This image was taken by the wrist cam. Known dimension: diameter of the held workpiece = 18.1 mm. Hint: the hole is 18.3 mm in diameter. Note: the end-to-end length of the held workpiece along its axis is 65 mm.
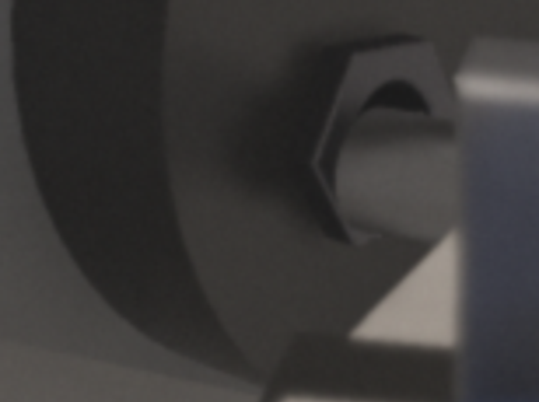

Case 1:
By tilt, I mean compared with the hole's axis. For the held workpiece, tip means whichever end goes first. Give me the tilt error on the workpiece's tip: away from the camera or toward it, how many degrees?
Toward the camera, 8°
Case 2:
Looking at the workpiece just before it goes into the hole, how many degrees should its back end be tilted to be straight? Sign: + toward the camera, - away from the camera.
+8°
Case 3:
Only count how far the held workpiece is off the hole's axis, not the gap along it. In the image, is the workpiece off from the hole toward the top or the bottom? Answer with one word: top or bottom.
bottom
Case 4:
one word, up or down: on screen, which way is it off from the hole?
down
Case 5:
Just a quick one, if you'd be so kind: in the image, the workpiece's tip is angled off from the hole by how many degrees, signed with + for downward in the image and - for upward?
+4°
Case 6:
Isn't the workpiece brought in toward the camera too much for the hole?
Yes
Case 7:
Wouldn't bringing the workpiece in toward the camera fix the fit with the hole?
No
